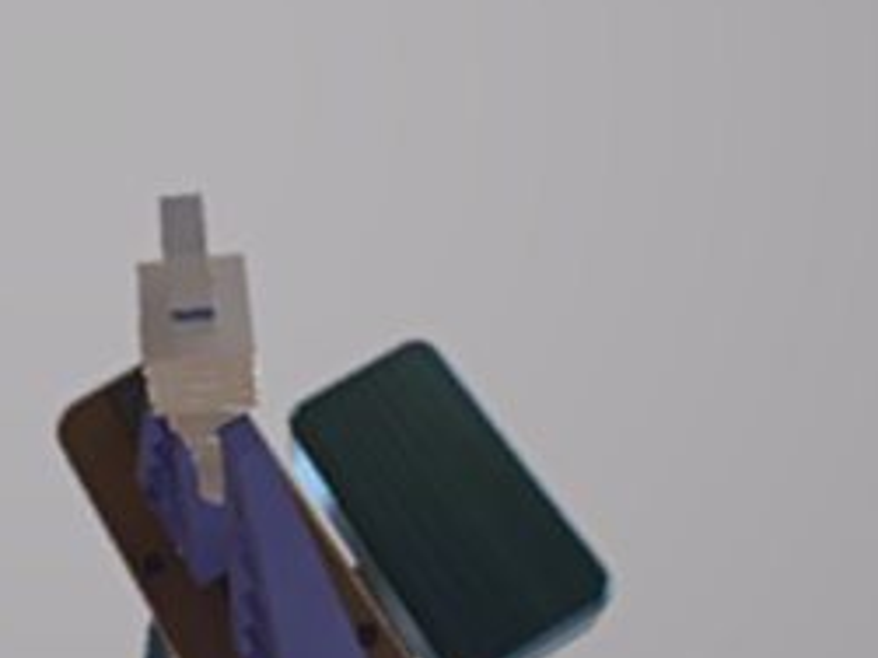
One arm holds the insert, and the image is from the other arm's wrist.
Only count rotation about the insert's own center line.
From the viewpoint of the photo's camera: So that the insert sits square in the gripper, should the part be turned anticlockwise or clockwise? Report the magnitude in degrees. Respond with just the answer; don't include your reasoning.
anticlockwise, 27°
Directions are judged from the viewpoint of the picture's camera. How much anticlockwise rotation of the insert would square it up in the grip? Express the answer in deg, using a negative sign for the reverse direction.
27
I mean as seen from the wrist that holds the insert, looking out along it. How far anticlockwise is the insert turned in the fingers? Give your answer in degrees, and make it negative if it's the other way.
27
